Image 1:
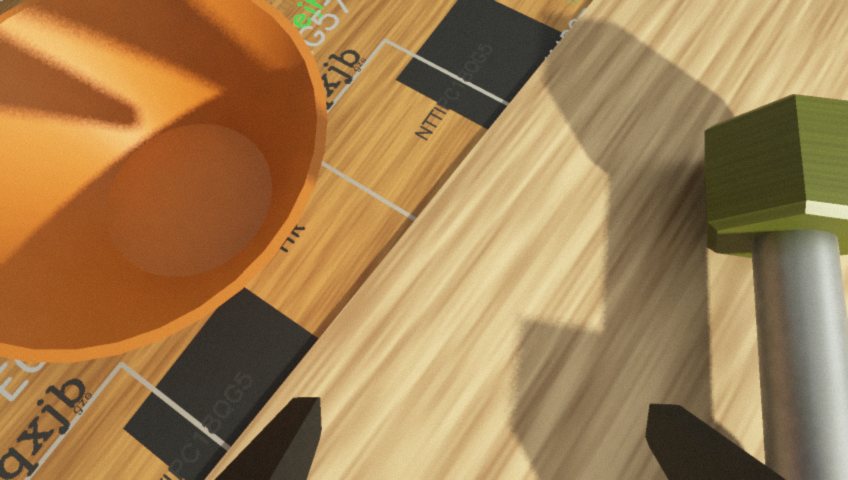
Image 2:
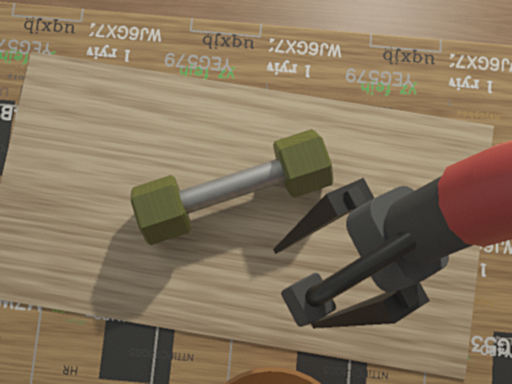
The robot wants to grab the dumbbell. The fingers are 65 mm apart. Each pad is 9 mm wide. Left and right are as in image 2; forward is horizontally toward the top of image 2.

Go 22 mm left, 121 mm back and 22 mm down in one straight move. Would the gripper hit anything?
No
